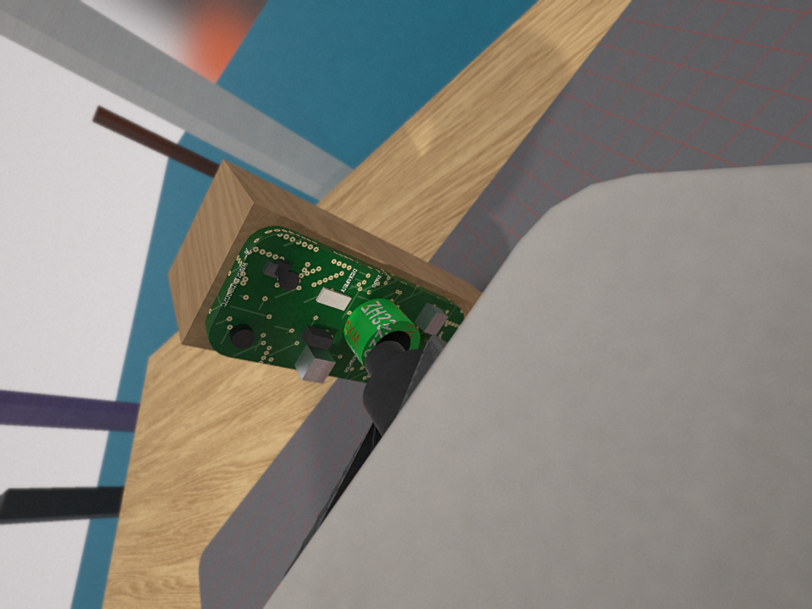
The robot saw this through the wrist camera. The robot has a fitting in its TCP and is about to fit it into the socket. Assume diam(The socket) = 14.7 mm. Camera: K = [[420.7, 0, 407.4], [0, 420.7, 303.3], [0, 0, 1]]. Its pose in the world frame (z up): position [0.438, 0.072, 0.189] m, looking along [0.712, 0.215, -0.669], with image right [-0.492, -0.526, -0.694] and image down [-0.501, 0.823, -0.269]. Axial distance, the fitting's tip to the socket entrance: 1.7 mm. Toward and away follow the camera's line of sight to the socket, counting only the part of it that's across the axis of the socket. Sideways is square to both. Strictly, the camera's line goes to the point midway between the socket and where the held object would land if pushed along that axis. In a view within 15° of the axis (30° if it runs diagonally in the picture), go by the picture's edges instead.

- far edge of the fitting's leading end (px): (391, 367)
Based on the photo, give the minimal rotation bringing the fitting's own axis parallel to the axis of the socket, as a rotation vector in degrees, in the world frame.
[0, -1, 1]
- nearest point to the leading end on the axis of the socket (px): (394, 351)
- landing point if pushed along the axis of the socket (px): (381, 354)
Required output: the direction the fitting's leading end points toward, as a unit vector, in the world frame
[1.00, -0.01, -0.01]
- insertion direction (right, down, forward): [-0.49, -0.50, 0.71]
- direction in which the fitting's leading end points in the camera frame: [-0.48, -0.51, 0.72]
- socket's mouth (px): (391, 349)
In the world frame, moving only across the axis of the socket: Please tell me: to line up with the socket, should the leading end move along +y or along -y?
-y
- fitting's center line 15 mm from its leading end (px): (404, 387)
